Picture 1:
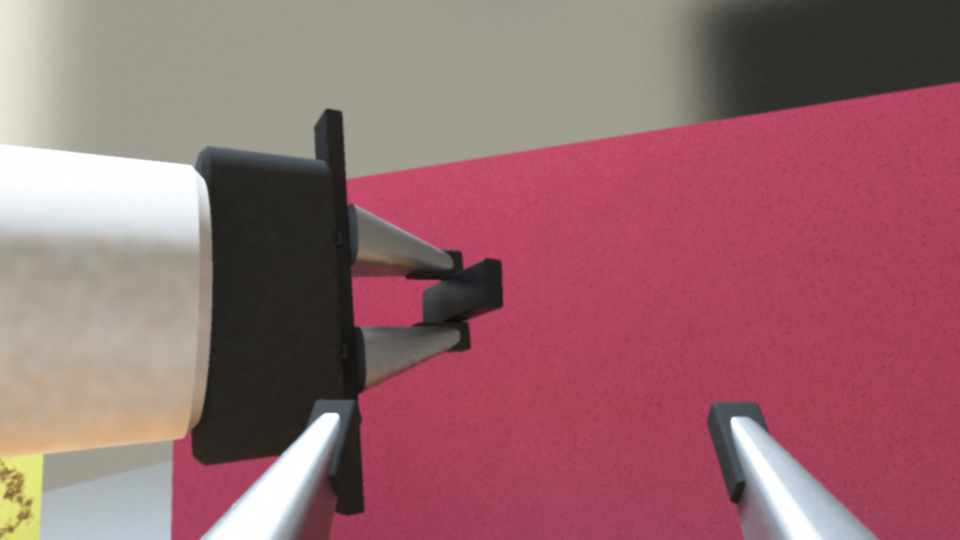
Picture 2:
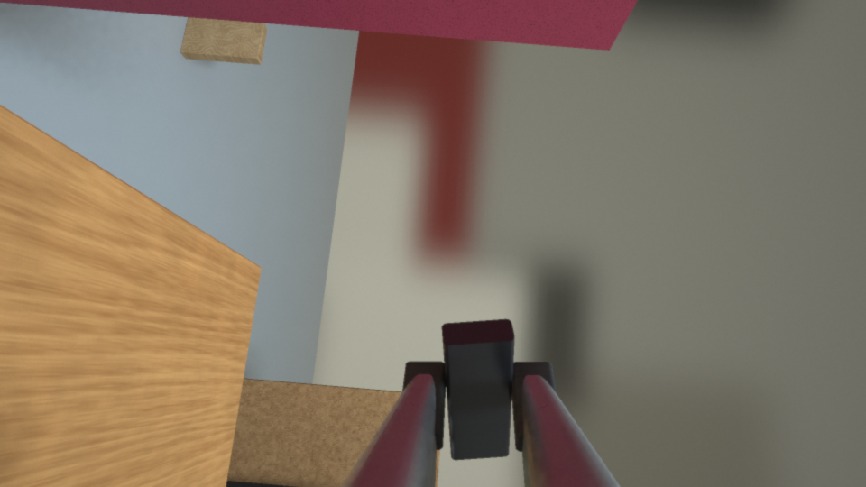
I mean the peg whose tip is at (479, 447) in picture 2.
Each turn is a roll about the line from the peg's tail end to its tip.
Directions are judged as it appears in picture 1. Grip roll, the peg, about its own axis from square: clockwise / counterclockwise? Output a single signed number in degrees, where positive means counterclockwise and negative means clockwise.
-5

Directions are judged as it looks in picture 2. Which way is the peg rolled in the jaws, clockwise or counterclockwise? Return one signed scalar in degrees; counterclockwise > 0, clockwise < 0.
+5

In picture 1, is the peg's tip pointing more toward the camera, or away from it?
toward

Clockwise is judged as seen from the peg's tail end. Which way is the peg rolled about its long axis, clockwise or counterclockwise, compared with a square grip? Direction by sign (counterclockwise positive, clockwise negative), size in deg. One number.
+5

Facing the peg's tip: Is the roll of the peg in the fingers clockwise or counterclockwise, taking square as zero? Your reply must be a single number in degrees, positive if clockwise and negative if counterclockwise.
+5
